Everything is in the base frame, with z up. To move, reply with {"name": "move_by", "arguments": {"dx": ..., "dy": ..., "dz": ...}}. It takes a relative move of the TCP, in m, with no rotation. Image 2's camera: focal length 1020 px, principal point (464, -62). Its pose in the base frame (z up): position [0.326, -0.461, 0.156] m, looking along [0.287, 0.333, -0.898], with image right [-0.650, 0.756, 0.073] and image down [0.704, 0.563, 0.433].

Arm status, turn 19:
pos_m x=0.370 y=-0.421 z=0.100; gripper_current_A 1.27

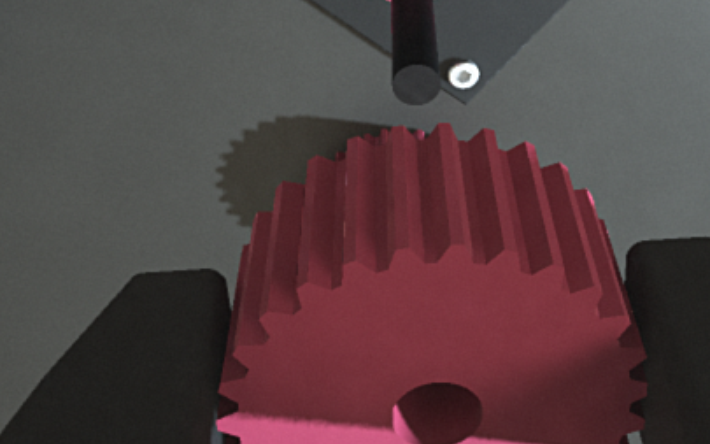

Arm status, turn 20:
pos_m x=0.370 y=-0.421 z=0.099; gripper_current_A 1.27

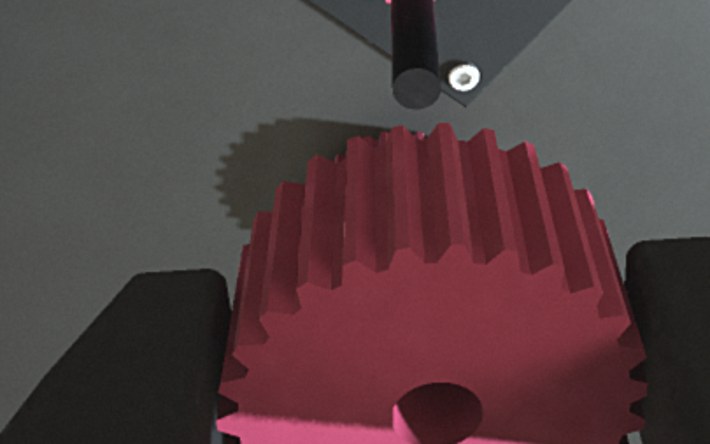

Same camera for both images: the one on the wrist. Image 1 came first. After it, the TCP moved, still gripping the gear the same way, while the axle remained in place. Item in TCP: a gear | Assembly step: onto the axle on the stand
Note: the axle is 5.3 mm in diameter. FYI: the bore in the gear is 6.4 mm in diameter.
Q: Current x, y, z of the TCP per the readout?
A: x=0.370 y=-0.421 z=0.099

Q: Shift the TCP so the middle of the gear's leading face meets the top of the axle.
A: {"name": "move_by", "arguments": {"dx": 0.002, "dy": 0.002, "dz": -0.030}}

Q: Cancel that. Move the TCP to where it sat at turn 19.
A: {"name": "move_by", "arguments": {"dx": 0.000, "dy": 0.000, "dz": 0.001}}

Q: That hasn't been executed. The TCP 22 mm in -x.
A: {"name": "move_by", "arguments": {"dx": -0.022, "dy": 0.000, "dz": 0.000}}

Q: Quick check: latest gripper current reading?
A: 1.27 A
